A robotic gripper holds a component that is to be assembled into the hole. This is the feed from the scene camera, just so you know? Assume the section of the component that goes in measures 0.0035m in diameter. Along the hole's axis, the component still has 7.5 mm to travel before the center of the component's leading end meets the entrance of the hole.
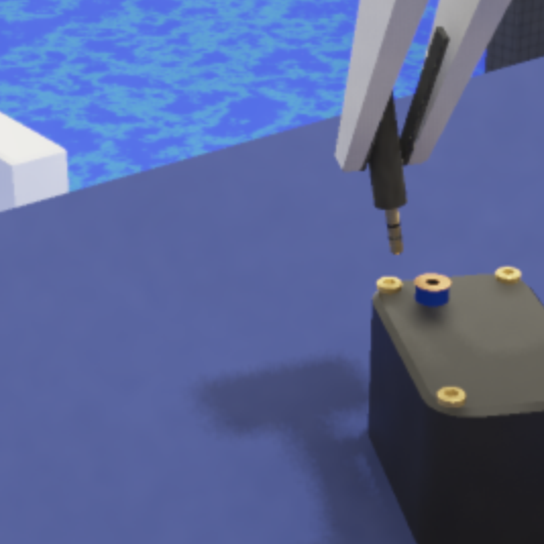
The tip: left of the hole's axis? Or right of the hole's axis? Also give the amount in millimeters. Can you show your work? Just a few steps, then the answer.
Tip at (397, 252), hole at (432, 282)
Gap along the axis ≈ 7.5 mm
Pushed straight in, it lands at (396, 278)
Its miss has a component of 36.4 px left
Scale that way ≈ 3.88 px/mm
Offset = 36.4 / 3.88 = 9.4 mm
So: 9.4 mm left

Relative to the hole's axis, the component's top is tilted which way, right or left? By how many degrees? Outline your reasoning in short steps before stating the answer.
Tip at (397, 252)
30 mm back along its center line: (382, 144)
If it were straight, that would be at (401, 144)
The difference has a component of 18.8 px left
At about 4.02 px/mm, that's 18.8 / 4.02 = 4.7 mm
Its top leans asin(4.7 / 30) = 9° that way, so its tip points right
So: 9° left

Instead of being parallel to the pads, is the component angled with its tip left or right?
Right
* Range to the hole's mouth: 41.5 cm
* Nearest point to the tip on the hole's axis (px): (433, 256)
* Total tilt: 9°
